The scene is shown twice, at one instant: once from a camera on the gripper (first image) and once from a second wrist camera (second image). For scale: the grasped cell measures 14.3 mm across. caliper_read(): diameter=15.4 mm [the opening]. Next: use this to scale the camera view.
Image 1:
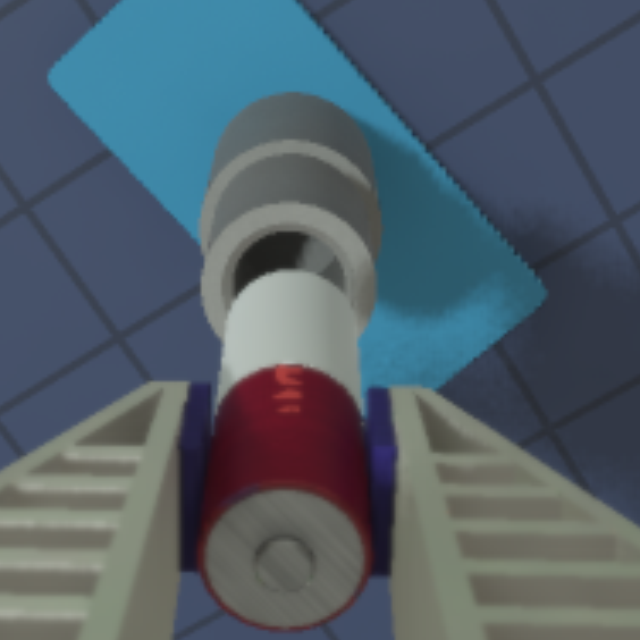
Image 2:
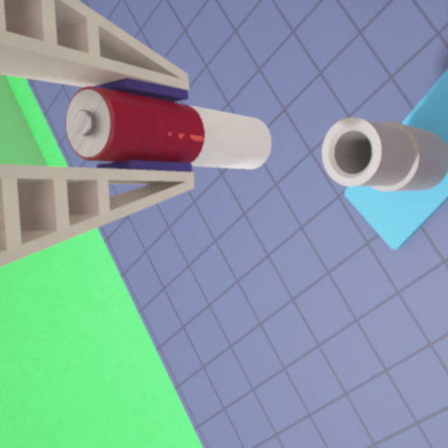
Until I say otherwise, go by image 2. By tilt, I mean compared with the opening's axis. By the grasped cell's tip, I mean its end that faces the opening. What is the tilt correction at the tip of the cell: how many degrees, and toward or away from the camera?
3° toward the camera

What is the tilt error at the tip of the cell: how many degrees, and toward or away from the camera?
3° away from the camera

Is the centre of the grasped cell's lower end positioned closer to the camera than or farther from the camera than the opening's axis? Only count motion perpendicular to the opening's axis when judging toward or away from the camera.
Farther

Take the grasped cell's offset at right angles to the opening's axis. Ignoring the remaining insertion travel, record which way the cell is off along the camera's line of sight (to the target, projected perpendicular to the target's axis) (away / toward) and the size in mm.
Away, 8.4 mm

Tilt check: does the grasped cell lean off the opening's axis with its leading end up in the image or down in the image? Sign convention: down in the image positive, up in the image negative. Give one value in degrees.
0

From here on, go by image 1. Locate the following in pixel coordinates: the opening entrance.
(288, 288)

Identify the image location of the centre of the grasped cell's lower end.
(291, 330)

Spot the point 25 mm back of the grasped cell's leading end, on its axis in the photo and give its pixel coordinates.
(288, 428)

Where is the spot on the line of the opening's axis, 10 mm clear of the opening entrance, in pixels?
(288, 312)

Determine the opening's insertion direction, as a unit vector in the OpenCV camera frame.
[0.01, -0.41, 0.91]

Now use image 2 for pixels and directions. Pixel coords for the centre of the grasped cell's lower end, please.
(251, 143)

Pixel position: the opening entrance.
(350, 152)

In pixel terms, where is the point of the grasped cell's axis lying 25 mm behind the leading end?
(185, 135)

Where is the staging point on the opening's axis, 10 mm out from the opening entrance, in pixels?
(335, 150)

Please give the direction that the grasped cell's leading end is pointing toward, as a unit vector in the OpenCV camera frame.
[0.44, -0.07, 0.89]

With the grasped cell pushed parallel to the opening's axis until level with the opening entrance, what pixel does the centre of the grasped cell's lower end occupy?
(330, 152)

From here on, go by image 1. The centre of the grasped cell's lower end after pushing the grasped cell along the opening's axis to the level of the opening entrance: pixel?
(294, 228)

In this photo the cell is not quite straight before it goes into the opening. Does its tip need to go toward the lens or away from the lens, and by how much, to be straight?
Away from the lens, 3°

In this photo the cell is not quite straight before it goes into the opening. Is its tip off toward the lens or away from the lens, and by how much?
Toward the lens, 3°
